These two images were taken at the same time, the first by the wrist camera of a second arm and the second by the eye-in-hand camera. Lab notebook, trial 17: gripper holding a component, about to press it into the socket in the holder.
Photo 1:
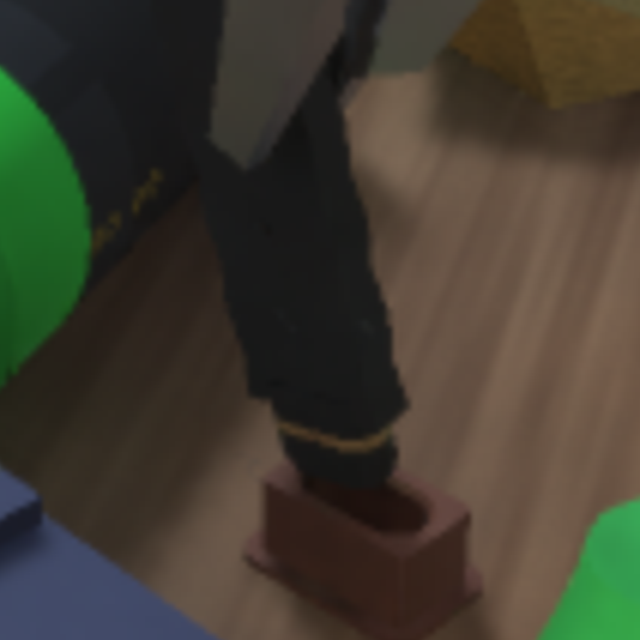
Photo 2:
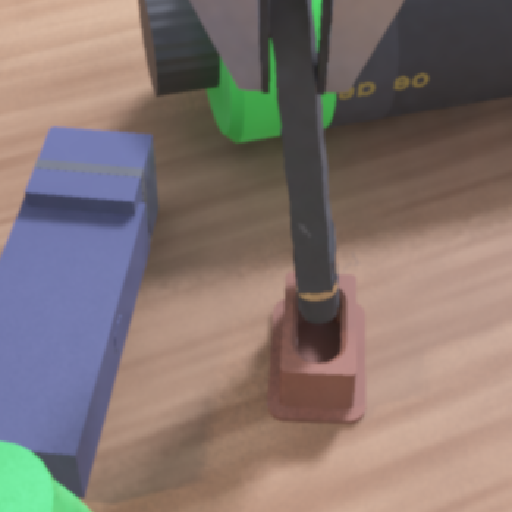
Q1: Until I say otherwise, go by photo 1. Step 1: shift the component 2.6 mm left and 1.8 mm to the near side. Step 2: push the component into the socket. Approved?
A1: No. That move goes the wrong way. Tilt the component's back end 14 degrees right and 3 degrees to the near side, pivoting on its bottom. Shift the component 2.6 mm right and 1.8 mm to the near side. Then guide it straight in.
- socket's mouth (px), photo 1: (366, 493)
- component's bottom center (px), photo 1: (343, 467)
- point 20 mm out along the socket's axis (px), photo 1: (375, 338)
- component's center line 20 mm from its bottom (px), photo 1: (306, 309)
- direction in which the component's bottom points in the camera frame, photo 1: [0.23, 0.89, 0.39]
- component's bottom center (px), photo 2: (319, 298)
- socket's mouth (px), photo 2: (319, 321)
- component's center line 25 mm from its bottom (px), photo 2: (307, 169)
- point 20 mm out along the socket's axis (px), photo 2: (324, 239)
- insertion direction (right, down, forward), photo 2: [-0.03, 0.76, 0.65]
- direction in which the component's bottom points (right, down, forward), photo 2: [0.08, 0.88, 0.47]
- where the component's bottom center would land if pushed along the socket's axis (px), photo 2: (319, 305)
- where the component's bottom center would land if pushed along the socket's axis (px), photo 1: (343, 481)
